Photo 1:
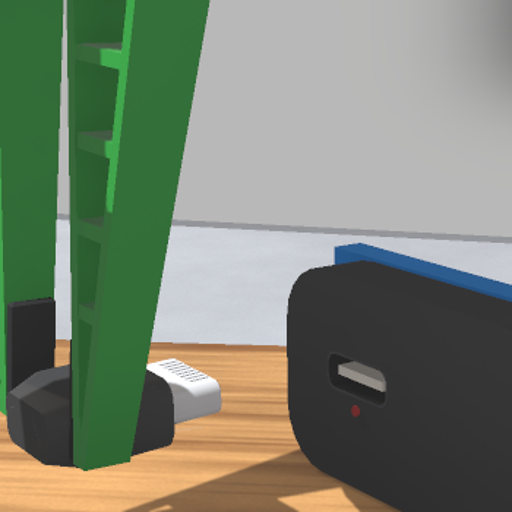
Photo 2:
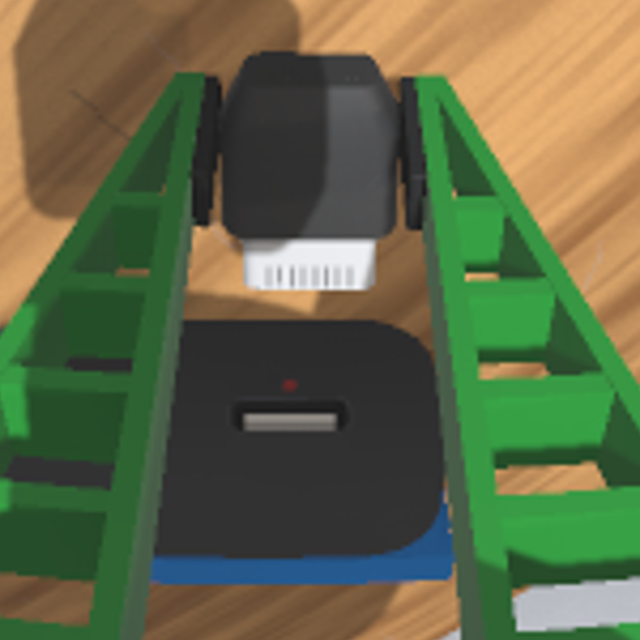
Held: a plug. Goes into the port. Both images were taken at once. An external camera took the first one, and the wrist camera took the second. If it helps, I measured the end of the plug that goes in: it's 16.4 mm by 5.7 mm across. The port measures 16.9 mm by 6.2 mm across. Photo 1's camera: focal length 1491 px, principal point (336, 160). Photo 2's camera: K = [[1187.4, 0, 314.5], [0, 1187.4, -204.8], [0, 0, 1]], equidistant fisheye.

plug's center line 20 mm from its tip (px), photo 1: (87, 412)

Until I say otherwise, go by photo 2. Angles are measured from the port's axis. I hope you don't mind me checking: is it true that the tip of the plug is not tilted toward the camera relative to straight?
No
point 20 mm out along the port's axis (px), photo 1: (262, 399)

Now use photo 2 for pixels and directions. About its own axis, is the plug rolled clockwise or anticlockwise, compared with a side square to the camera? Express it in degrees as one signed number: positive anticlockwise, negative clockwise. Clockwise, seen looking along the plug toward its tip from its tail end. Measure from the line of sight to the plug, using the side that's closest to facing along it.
0
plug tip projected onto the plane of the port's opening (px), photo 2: (307, 436)
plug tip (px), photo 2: (309, 276)

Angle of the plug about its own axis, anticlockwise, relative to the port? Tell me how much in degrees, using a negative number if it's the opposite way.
-2
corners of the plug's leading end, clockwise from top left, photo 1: (170, 355), (221, 381), (222, 415), (171, 387)
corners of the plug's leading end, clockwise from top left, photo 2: (245, 262), (373, 262), (375, 291), (242, 290)
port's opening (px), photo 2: (290, 415)

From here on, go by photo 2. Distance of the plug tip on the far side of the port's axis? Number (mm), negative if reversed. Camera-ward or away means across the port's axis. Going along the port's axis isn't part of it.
-4.2
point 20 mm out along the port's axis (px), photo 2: (289, 319)
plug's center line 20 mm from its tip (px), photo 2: (309, 146)
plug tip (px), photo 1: (195, 384)
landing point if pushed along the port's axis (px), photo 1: (348, 352)
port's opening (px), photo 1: (356, 378)

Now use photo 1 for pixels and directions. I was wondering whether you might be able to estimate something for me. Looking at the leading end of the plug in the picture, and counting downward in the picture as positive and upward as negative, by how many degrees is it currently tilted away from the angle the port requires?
-2°

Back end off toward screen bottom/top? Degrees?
Toward screen bottom, 2°
